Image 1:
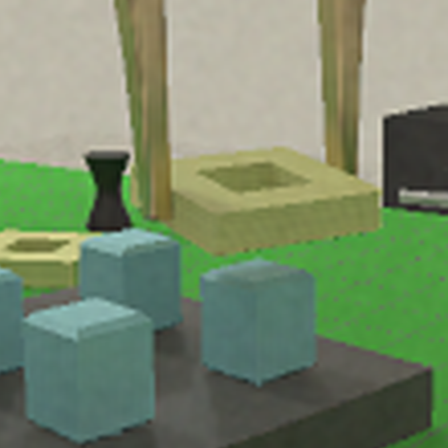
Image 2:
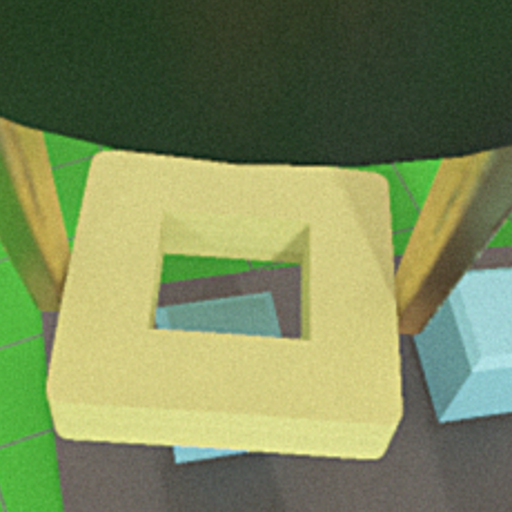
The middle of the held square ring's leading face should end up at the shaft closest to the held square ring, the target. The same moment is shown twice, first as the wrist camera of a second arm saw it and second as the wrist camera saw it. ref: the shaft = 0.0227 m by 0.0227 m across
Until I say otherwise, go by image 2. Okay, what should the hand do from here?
Swing the held square ring's upper end 6 degrees toward the viewer, pivoting on its lower end. Turn it 14 degrees anticlockwise, as seen from its upper end. Shift the held square ring 2 mm away from the viewer. Then slide it straight on.

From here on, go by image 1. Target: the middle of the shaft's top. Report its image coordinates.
(257, 269)

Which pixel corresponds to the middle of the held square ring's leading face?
(252, 215)

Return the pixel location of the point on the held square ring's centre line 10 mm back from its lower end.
(253, 181)

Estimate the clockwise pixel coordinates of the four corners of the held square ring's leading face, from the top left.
(127, 202), (283, 181), (383, 230), (213, 257)

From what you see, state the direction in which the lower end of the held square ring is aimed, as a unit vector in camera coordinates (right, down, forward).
[-0.03, 0.96, 0.27]

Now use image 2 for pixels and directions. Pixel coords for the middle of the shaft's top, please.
(224, 345)

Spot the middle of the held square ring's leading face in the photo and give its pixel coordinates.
(228, 313)

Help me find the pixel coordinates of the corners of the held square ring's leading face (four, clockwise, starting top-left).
(97, 193), (375, 215), (386, 461), (53, 438)

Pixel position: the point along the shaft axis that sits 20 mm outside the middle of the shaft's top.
(228, 289)

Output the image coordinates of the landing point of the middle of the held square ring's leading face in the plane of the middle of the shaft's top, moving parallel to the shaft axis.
(225, 354)

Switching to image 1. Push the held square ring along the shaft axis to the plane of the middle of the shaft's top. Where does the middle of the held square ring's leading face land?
(253, 268)
